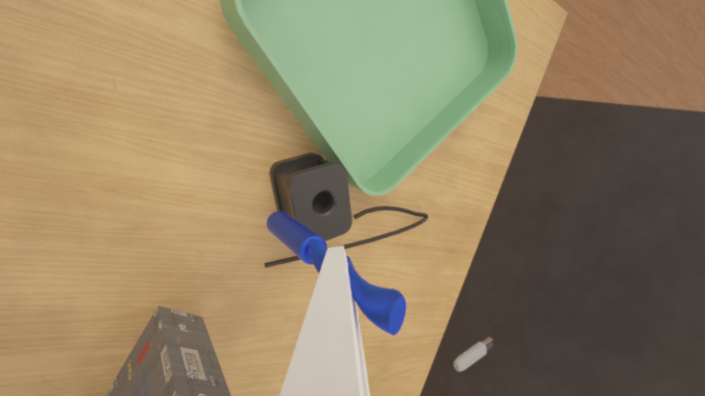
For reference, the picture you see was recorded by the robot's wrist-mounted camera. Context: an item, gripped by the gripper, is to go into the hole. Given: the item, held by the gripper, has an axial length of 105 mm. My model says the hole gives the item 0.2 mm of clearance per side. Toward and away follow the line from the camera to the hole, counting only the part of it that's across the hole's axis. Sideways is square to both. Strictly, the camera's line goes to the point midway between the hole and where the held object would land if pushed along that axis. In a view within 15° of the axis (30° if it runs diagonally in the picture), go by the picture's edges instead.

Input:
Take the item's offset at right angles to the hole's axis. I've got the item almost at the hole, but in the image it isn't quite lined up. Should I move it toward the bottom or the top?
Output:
top
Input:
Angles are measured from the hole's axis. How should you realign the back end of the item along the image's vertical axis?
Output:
Tilt it down
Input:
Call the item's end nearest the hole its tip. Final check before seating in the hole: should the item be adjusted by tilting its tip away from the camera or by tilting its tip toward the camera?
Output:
It should be adjusted by tilting its tip 5° toward the camera.
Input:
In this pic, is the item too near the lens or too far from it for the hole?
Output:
Too near
